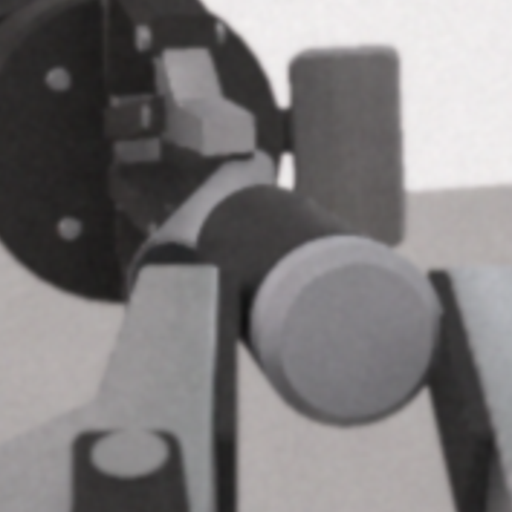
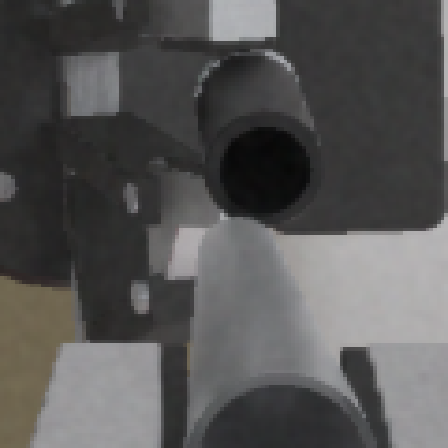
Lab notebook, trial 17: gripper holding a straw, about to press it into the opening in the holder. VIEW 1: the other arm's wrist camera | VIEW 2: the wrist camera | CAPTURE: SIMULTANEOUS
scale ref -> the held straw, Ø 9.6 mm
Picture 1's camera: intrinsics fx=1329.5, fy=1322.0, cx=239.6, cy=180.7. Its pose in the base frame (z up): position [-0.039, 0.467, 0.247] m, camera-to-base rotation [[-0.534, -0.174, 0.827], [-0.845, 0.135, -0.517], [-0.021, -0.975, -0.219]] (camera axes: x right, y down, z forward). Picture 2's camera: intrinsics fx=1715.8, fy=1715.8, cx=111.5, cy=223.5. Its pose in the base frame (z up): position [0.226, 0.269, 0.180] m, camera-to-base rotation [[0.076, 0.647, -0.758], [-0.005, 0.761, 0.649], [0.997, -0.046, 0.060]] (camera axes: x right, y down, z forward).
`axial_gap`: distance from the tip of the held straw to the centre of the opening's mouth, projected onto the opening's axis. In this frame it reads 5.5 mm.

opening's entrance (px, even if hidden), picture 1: [263, 252]
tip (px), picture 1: [171, 281]
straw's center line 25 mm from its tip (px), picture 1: [197, 245]
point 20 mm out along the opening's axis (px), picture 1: [231, 222]
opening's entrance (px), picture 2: [265, 170]
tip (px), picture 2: [238, 258]
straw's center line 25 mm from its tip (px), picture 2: [242, 280]
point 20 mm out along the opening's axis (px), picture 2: [277, 224]
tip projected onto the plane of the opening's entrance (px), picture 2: [235, 243]
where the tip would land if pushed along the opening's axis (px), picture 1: [178, 292]
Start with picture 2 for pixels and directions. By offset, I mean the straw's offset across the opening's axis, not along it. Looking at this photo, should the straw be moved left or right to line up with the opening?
It should be moved right.
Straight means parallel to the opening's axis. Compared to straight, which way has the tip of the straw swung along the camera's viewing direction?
Away from the camera
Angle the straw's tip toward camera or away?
toward
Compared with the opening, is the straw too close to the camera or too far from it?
Too far
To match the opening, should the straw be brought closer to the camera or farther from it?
Closer
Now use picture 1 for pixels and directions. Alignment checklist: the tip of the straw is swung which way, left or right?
left
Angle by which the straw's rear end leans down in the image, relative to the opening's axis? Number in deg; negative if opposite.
1
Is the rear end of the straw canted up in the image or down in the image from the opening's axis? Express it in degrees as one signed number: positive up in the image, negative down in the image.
-1
